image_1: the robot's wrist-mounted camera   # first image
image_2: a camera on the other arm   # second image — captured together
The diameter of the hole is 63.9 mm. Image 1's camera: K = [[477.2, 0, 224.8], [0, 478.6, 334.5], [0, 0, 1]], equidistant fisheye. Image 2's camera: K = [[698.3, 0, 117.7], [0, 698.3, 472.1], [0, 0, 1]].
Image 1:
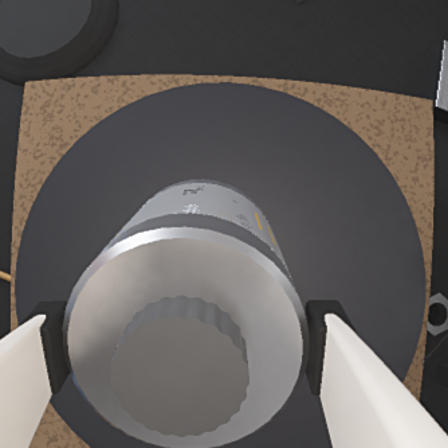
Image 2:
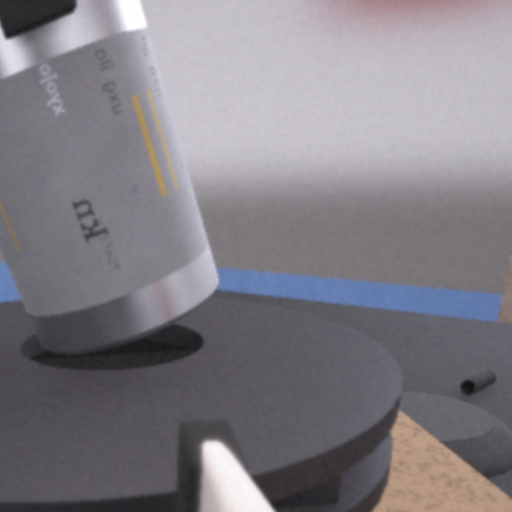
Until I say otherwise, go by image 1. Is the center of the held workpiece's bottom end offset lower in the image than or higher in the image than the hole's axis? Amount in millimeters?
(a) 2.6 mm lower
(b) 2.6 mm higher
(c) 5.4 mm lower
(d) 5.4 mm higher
d
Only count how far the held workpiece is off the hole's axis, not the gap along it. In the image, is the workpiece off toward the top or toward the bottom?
Top
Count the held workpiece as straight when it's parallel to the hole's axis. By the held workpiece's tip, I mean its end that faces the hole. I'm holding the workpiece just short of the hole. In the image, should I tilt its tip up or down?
Down
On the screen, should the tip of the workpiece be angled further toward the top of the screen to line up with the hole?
No
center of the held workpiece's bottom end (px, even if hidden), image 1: (201, 251)
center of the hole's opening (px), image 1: (183, 264)
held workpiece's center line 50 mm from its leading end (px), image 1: (193, 292)
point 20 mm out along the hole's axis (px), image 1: (179, 264)
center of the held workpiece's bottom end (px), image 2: (129, 315)
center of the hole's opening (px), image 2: (112, 342)
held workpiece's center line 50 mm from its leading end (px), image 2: (74, 160)
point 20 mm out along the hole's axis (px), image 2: (109, 283)
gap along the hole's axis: 10.9 mm
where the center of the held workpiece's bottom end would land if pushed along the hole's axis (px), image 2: (130, 347)
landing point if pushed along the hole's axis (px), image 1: (202, 252)
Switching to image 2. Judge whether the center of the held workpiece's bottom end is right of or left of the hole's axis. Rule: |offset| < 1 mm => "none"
right
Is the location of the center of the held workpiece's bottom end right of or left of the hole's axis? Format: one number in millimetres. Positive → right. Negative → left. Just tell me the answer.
6.3
